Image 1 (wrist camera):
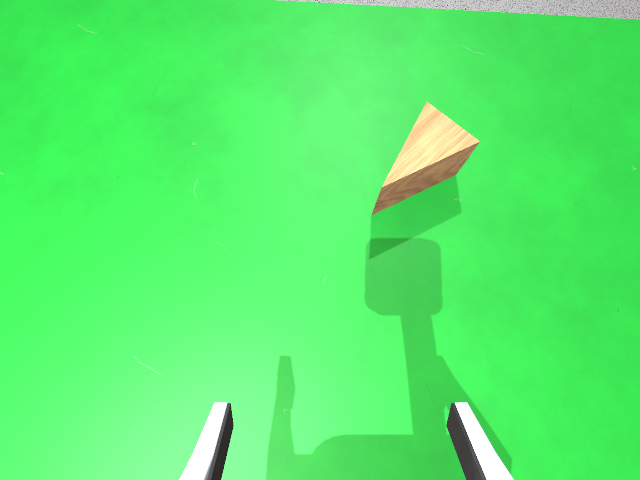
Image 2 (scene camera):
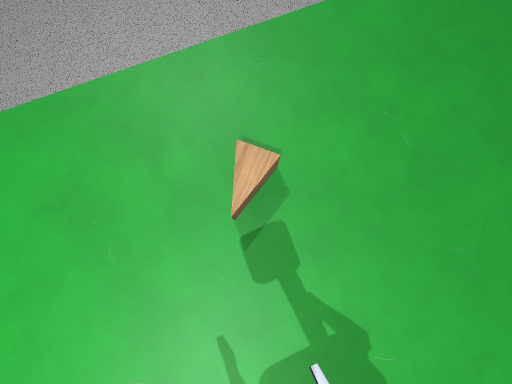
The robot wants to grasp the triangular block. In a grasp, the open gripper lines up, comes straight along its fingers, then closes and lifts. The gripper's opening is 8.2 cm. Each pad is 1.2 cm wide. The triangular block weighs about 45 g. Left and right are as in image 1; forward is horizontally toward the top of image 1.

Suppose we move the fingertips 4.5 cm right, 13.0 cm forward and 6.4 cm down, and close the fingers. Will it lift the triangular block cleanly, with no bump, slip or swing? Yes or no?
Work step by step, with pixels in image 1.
Open fingertips: [336, 188] and [458, 189]
Their height above the table: 3.4 cm
Way in: clear.
The fingers overlap it by 1.1 cm from their tips.
Width at the pads: 1.6 cm
Once gripped, the pads press on it about 20° from head-on.
Weight: about 45 g
Center of mass: [421, 160]
The pads can hold that.
Answer: Yes

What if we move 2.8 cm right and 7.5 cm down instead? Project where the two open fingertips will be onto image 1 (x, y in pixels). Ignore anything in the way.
[308, 399] and [451, 399]

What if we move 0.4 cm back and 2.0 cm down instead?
[241, 418] and [433, 418]
